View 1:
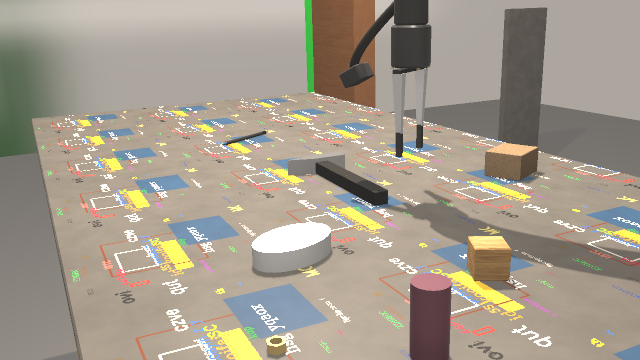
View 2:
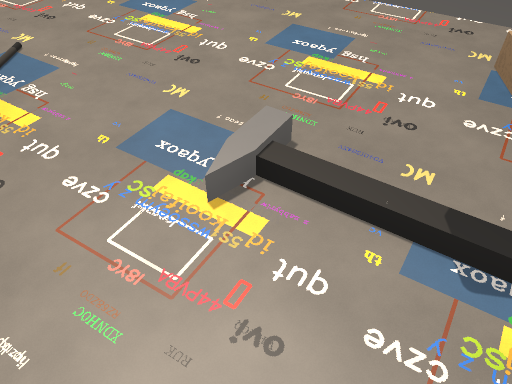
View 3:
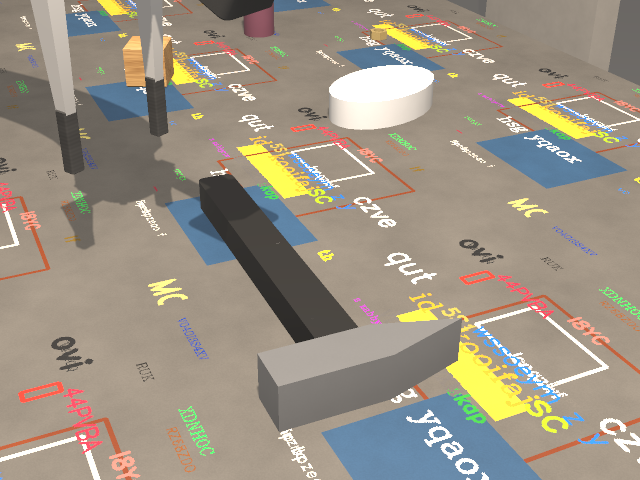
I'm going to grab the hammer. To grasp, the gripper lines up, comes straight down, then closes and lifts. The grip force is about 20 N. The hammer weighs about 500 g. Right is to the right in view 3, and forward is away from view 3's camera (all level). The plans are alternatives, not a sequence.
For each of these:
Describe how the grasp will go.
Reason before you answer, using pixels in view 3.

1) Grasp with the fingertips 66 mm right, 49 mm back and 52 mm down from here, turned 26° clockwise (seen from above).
Open fingertips: (179, 282) and (273, 258)
Their height above the table: 11 mm
Way in: a finger hits the hammer at (277, 248).
Answer: A finger hits the hammer on the way in.

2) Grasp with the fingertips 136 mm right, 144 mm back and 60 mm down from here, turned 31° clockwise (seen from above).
Open fingertips: (300, 402) and (408, 372)
Their height above the table: 3 mm
Way in: a finger hits the hammer at (280, 364).
Answer: A finger hits the hammer on the way in.

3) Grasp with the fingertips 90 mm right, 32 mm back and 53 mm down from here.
Open fingertips: (238, 278) and (299, 238)
Their height above the table: 9 mm
Way in: clear.
The fingers overlap it by 10 mm from their tips.
Width at the pads: 30 mm
Once gripped, the pads press on it about 30° from head-on.
Weight: about 500 g
Center of mass: (338, 355), 104 mm horizontally from the middle of where it's gripped
That's more twist than the pads can resist.
Answer: It swings in the fingers, since they grip too far from its center of mass.

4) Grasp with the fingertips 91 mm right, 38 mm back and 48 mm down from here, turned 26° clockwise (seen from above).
Open fingertips: (226, 267) and (316, 243)
Their height above the table: 15 mm
Way in: clear.
The fingers overlap it by 5 mm from their tips.
Width at the pads: 23 mm
Once gripped, the pads press on it about 5° from head-on.
Weight: about 500 g
Center of mass: (338, 355), 99 mm horizontally from the middle of where it's gripped
That's more twist than the pads can resist.
Answer: It swings in the fingers, since they grip too far from its center of mass.

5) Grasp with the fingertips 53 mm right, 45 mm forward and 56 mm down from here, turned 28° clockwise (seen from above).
Open fingertips: (178, 209) and (260, 192)
Their height above the table: 7 mm
Way in: clear.
The fingers overlap it by 13 mm from their tips.
Width at the pads: 23 mm
Once gripped, the pads press on it head-on.
Weight: about 500 g
Center of mass: (338, 355), 191 mm horizontally from the middle of where it's gripped
That's more twist than the pads can resist.
Answer: It swings in the fingers, since they grip too far from its center of mass.
